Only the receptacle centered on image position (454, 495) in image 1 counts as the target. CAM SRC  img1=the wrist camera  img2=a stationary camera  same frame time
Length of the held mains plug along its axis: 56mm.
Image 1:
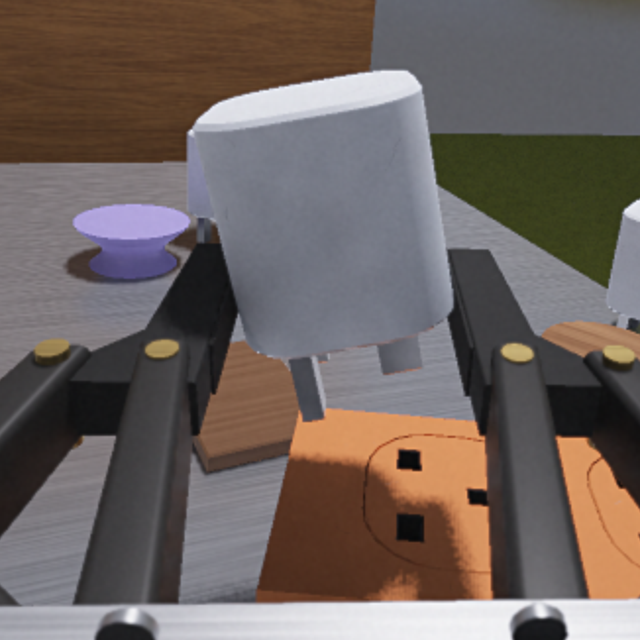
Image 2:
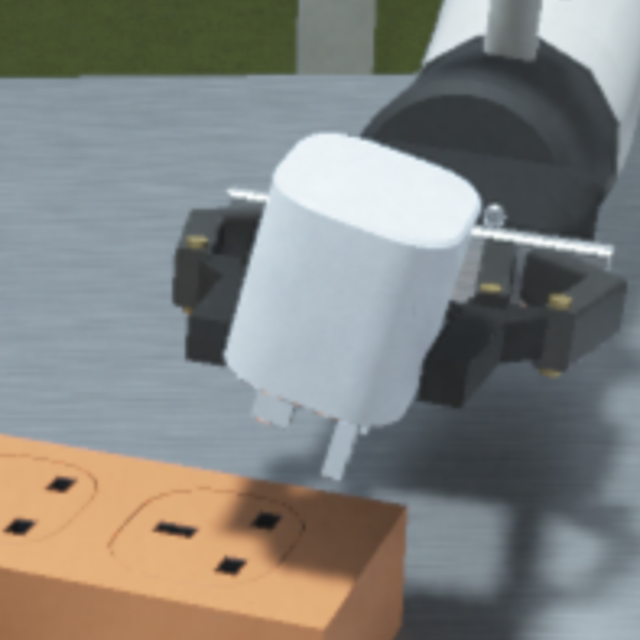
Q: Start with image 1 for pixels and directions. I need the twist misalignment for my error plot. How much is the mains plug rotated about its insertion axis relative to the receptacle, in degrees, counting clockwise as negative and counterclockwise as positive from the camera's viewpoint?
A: 4°
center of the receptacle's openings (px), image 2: [207, 535]
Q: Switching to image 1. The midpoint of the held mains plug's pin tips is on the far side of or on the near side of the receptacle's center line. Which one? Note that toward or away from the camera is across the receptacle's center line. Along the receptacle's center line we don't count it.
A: near side
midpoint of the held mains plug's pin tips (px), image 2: [304, 433]
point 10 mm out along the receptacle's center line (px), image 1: [460, 454]
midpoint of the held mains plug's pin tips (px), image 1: [365, 374]
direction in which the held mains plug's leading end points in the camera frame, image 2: [-0.24, 0.77, 0.59]
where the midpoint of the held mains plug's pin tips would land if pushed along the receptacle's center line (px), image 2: [301, 550]
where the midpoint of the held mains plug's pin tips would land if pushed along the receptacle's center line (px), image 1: [354, 489]
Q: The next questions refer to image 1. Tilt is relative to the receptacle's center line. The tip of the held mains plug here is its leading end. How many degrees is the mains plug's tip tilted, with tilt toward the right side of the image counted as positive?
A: 15°
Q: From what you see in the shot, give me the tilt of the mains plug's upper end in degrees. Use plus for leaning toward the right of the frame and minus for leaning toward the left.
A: -15°
